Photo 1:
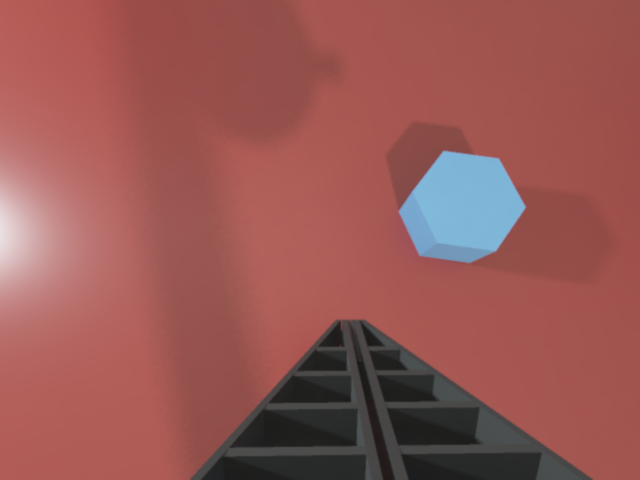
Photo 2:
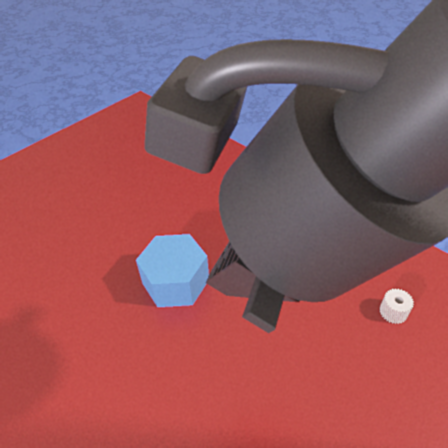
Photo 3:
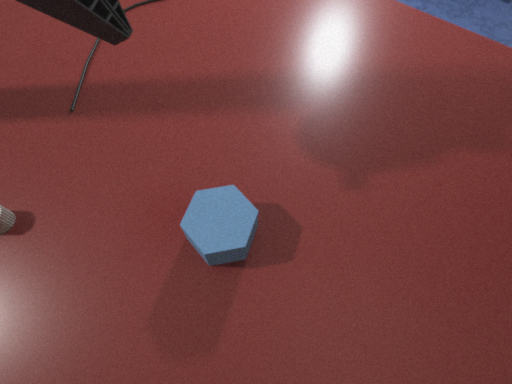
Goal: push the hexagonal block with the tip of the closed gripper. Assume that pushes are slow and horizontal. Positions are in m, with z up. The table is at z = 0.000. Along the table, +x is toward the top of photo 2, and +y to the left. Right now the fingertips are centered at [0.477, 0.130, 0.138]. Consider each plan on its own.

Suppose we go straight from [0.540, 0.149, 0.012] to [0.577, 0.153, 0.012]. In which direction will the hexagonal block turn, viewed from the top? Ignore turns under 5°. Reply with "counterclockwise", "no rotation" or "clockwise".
counterclockwise

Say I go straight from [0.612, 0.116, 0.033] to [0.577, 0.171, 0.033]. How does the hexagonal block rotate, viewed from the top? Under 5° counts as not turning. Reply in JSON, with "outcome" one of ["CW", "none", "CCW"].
{"outcome": "CW"}

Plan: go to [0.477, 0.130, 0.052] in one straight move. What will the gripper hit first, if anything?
Nothing

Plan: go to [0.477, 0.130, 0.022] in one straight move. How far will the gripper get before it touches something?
All the way

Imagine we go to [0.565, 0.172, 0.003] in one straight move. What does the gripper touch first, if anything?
The hexagonal block

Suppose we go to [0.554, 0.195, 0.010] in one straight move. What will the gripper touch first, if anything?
The hexagonal block

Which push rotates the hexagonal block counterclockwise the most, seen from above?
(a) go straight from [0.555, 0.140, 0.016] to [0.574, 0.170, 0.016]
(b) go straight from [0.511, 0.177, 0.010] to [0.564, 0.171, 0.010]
(b)

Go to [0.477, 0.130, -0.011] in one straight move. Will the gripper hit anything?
Yes
